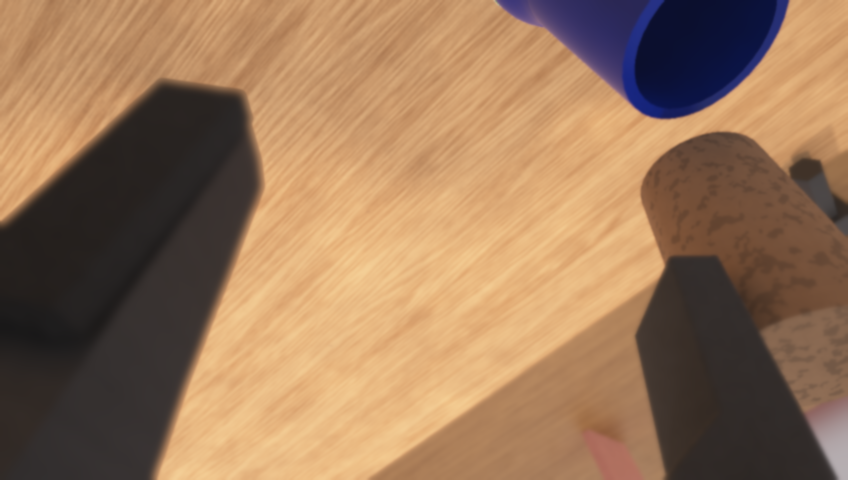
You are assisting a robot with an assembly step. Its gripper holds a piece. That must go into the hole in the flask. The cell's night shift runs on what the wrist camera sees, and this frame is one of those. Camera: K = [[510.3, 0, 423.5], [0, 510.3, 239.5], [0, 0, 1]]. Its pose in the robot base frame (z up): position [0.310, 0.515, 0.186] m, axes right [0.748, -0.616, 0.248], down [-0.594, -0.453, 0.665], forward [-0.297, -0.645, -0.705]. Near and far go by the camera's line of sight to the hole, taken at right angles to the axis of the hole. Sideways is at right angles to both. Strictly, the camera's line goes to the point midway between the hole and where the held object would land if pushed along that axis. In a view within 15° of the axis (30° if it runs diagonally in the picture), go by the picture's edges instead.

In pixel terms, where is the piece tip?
(700, 181)

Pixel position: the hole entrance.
(704, 40)

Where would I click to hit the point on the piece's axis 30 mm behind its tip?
(785, 320)

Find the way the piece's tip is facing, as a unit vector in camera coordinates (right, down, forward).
[0.01, -0.70, 0.72]

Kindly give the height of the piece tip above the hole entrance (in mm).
6.7 mm

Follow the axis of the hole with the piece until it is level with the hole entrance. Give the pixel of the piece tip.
(677, 160)

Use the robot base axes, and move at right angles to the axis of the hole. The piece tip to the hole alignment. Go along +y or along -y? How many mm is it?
+y, 20.0 mm

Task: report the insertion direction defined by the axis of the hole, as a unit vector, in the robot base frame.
[0.00, 0.00, -1.00]

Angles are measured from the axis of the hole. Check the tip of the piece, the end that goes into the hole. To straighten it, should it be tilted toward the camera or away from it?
Toward the camera

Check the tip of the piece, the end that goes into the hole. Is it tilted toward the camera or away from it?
Away from it

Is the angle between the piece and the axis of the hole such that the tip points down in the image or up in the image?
up

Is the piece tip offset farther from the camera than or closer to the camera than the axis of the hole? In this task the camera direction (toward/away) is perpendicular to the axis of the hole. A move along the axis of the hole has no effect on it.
farther

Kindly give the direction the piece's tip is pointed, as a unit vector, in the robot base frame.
[0.21, -0.15, -0.96]
